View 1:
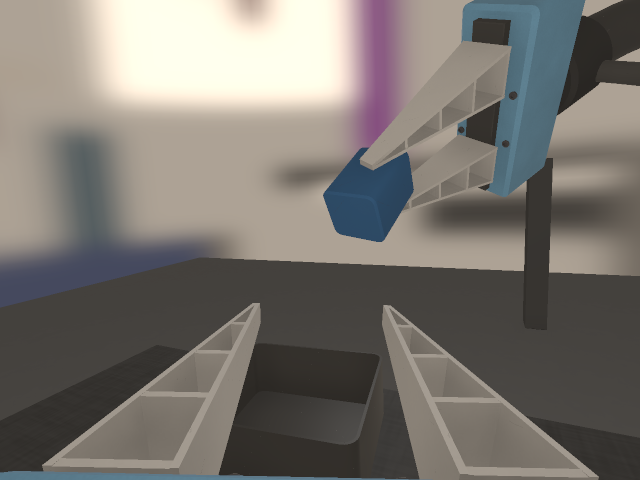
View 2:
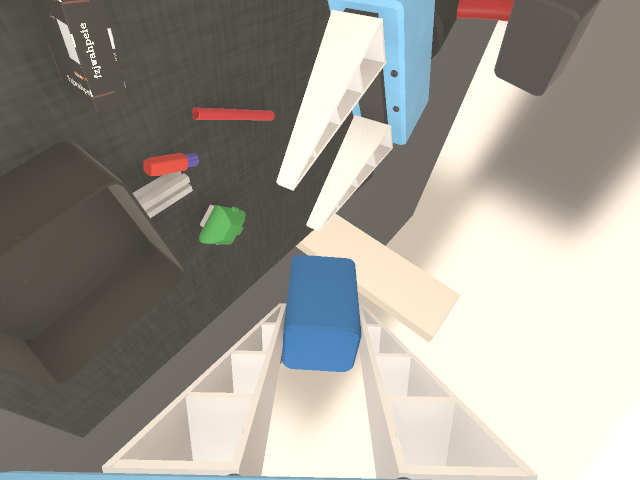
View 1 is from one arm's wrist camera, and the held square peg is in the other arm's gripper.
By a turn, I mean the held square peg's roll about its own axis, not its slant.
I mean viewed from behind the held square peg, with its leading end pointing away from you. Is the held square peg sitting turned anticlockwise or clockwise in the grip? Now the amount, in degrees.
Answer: clockwise, 4 degrees
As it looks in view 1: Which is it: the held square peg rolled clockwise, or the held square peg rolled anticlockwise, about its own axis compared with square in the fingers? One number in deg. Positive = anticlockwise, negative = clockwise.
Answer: +4
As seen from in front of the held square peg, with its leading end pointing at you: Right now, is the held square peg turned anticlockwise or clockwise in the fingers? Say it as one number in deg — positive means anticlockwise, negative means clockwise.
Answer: +4
